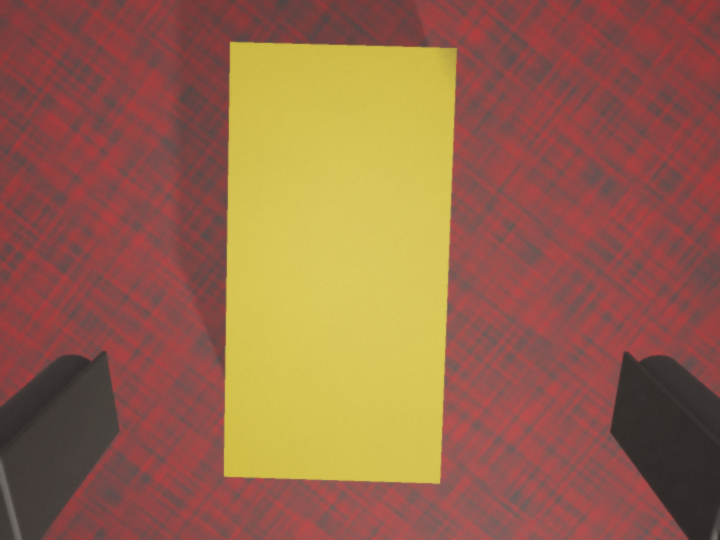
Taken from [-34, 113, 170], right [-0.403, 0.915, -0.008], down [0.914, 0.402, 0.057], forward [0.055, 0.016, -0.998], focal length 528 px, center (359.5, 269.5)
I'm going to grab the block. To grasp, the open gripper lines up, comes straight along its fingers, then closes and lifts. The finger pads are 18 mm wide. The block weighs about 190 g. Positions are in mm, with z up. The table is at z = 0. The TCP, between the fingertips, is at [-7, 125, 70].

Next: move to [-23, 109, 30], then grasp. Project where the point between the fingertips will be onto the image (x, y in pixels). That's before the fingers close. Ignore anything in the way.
[334, 271]

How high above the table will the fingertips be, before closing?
30 mm

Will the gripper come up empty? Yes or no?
No
